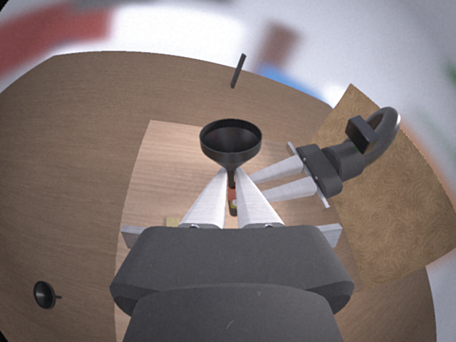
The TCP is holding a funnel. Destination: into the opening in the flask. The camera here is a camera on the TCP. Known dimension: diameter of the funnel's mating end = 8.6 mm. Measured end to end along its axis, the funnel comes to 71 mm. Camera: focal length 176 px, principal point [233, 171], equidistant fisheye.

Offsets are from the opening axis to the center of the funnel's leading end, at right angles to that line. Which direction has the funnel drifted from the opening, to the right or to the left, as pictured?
It has drifted to the left.
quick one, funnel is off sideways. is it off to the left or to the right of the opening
to the left
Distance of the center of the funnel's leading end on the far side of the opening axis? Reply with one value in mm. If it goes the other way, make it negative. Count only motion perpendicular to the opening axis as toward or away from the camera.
-0.4
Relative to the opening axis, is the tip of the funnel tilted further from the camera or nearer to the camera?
Nearer
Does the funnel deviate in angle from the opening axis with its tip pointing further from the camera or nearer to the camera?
Nearer
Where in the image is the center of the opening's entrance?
[232, 185]
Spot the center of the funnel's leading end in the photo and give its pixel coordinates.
[231, 185]
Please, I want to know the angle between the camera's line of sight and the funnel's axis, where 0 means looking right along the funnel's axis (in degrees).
39°
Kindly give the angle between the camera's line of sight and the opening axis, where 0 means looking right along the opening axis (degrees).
30°
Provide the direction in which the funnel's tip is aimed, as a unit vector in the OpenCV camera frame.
[-0.01, 0.70, 0.72]
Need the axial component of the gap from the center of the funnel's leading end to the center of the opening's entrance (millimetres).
0.7 mm
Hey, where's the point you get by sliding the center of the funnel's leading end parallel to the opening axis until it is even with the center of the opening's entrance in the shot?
[231, 185]
